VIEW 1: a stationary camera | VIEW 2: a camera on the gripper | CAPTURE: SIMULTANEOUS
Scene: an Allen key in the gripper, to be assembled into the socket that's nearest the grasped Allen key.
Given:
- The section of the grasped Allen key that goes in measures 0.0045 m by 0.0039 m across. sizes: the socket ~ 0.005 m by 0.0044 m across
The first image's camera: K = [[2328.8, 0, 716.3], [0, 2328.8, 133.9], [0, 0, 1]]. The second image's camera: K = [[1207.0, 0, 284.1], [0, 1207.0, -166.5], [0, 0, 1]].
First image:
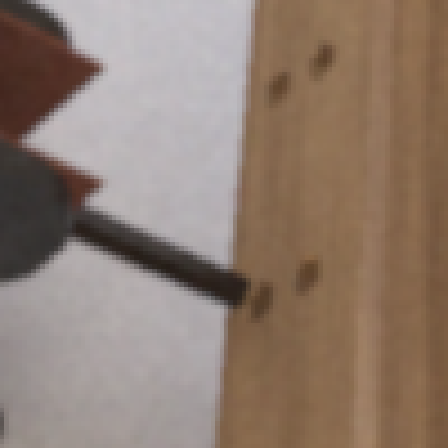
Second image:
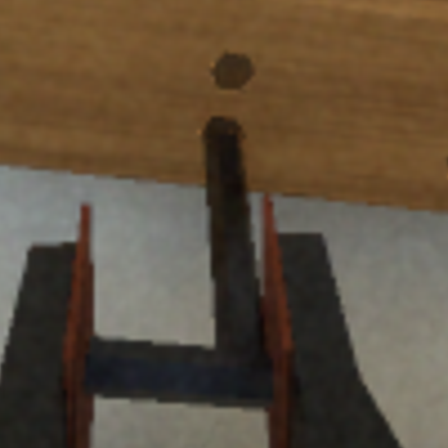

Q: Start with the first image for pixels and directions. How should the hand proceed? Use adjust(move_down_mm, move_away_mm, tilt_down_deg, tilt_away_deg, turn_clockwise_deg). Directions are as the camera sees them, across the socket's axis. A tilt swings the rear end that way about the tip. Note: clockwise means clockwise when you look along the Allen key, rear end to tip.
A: adjust(-0.1, 0.0, 0, 0, 0)
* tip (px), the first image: (240, 294)
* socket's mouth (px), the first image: (259, 301)
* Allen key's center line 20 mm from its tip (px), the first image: (91, 227)
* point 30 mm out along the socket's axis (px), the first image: (33, 200)
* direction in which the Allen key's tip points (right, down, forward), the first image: [0.66, 0.39, 0.64]
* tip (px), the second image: (223, 148)
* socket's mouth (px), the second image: (221, 135)
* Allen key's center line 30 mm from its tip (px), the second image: (239, 321)
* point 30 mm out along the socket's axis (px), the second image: (236, 301)
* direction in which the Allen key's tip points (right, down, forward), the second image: [-0.10, -0.26, 0.96]
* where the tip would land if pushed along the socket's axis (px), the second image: (222, 136)
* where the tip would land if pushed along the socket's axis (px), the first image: (259, 302)

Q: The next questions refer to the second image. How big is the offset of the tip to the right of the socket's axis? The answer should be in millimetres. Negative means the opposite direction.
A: 0.0

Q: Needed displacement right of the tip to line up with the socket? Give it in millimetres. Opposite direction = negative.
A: 0.0
